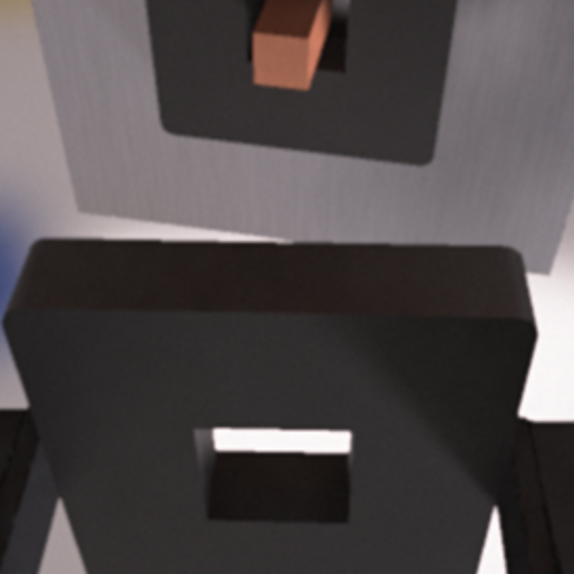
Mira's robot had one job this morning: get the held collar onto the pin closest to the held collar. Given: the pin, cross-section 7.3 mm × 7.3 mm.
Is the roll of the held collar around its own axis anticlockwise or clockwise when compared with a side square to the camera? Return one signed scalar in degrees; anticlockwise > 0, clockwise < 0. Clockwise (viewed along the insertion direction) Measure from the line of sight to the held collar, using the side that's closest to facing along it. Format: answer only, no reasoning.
+4
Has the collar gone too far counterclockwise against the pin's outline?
Yes
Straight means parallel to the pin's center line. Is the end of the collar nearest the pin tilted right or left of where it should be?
left
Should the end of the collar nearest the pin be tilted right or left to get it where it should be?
right
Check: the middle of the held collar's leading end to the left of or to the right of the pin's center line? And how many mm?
Right, 12 mm
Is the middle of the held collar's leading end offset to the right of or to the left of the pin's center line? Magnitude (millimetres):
Right, 12 mm
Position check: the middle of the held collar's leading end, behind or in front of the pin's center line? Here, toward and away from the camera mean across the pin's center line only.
Behind
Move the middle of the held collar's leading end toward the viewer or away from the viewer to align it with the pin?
Toward
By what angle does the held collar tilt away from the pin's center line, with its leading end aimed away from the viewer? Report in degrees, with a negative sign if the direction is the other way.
+5
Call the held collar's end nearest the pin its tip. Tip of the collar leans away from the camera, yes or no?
Yes
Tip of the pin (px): (280, 61)
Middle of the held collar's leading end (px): (280, 406)
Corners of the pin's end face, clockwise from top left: (253, 32), (308, 39), (307, 89), (254, 83)
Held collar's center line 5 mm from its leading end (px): (278, 443)
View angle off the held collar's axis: 49°
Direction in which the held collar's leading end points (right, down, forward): [0.02, -0.72, 0.69]
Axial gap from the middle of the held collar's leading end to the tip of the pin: 49 mm
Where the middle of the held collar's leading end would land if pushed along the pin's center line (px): (349, 134)
